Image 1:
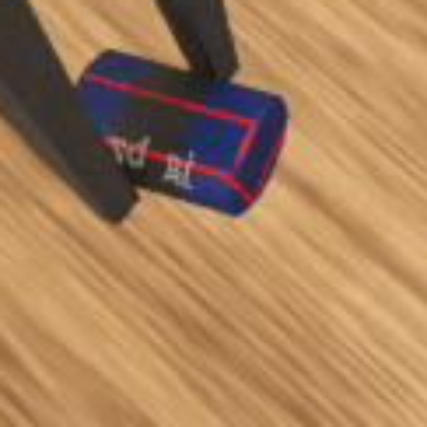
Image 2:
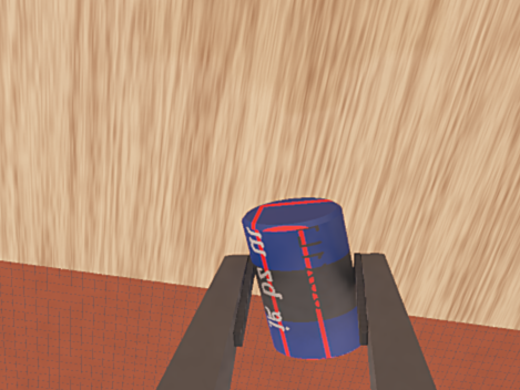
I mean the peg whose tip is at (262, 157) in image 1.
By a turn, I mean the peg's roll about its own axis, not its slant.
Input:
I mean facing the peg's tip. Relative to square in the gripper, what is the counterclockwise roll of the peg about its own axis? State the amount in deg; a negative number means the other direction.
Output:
9
